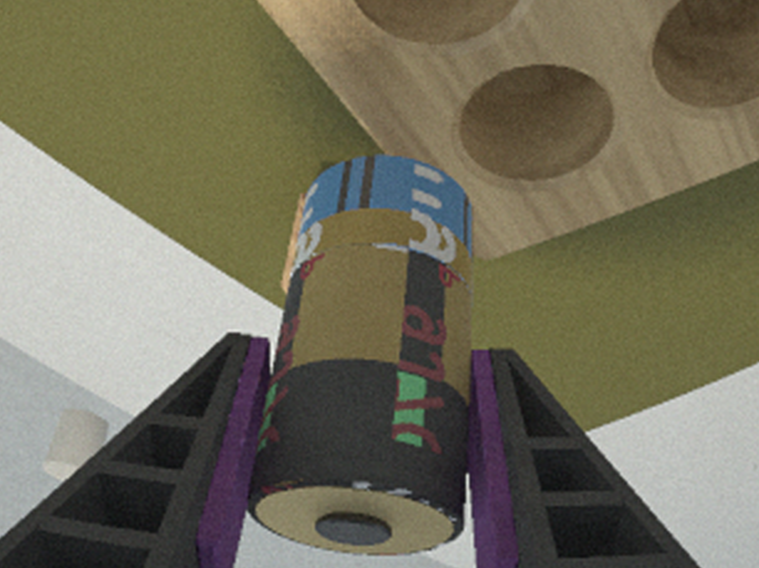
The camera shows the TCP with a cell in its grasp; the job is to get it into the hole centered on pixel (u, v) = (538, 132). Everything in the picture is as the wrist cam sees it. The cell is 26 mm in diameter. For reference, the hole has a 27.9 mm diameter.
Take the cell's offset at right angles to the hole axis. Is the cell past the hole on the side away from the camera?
No
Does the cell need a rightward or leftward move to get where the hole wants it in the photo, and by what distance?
Rightward, 25 mm
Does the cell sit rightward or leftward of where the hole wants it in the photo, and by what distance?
Leftward, 25 mm
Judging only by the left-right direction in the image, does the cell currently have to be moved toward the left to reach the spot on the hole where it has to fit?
No
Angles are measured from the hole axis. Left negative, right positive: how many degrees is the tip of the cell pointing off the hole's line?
2°
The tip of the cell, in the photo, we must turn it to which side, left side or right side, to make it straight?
left
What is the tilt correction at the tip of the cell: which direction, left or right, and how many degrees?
Left, 2°
